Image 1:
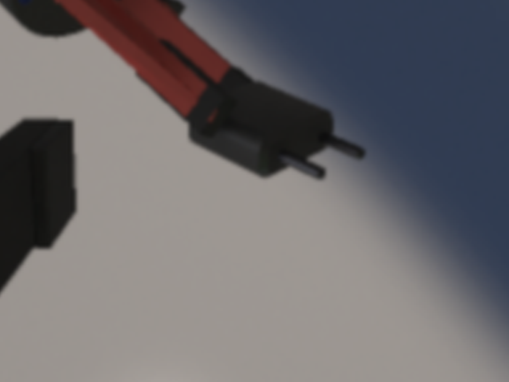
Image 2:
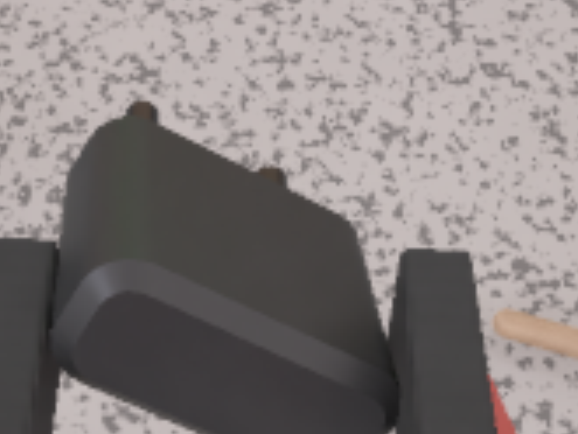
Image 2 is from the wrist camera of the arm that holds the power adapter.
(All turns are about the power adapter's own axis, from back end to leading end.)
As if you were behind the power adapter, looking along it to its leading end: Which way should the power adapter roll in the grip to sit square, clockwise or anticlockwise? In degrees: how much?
Anticlockwise, 29 deg

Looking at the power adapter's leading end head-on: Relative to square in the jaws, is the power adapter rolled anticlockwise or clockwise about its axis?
Anticlockwise

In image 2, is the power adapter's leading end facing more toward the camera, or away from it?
Away
